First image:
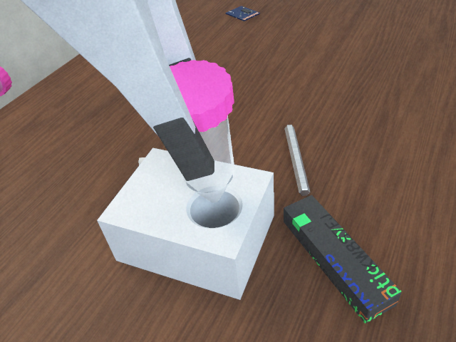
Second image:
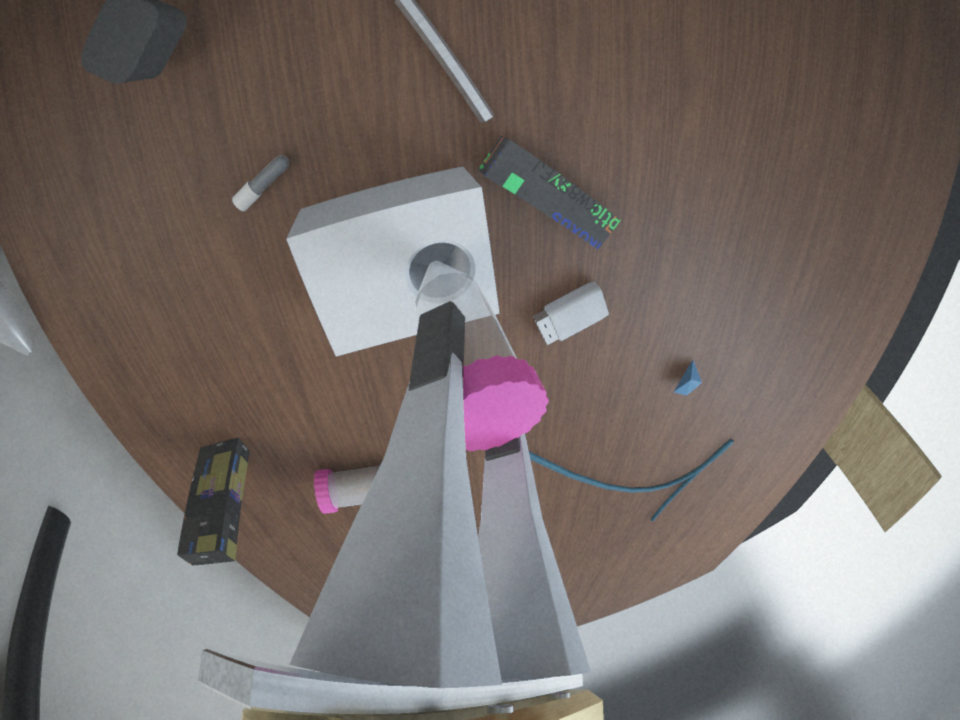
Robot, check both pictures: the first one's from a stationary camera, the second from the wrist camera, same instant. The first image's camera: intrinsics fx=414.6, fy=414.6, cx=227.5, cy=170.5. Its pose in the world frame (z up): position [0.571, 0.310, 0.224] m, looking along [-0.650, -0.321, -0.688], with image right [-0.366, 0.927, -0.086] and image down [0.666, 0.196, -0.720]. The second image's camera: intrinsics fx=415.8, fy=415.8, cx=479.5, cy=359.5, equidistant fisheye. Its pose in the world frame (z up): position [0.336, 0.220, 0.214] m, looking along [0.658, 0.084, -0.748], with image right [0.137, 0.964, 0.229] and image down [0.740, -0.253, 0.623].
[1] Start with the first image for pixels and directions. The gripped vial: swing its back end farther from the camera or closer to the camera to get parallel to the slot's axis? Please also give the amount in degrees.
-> Farther, 8°
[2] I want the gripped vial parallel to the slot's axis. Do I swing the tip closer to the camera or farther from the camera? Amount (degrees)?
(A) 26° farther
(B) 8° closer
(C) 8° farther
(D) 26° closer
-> B
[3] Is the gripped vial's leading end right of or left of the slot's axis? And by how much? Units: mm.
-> Right, 0.6 mm
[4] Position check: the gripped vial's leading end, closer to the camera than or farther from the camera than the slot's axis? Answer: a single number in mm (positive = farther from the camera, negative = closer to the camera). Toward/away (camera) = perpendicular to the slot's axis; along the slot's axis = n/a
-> 4.8
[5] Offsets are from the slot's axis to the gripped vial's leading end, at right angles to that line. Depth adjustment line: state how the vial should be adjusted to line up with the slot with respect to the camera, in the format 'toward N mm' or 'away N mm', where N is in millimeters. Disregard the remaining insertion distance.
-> toward 4.8 mm
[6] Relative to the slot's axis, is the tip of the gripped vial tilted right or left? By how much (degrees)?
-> Right, 2°
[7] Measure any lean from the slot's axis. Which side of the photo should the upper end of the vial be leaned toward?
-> The right.
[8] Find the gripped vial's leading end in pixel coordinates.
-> [214, 197]
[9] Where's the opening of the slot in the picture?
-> [214, 206]
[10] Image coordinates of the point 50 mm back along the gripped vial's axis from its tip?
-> [202, 141]
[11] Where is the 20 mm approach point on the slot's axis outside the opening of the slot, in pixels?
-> [210, 182]
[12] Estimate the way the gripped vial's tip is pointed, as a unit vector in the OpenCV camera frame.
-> [0.09, 0.61, 0.79]
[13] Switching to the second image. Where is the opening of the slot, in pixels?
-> [440, 272]
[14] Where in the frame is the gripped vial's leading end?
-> [435, 267]
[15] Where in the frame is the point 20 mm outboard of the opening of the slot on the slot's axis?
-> [447, 293]
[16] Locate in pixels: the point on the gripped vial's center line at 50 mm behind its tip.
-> [464, 341]
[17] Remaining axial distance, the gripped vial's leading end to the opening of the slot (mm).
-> 2.1 mm
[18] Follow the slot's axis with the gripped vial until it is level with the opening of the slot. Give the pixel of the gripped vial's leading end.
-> [435, 265]
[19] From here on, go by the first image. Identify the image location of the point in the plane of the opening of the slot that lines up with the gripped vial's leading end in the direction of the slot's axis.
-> [214, 200]
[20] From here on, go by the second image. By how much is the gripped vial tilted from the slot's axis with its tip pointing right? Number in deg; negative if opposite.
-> -2
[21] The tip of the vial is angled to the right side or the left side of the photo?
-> It is angled to the left side.
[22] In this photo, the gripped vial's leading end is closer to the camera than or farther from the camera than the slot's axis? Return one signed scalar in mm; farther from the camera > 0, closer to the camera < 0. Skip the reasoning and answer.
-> -4.6
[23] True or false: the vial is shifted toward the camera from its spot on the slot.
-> True
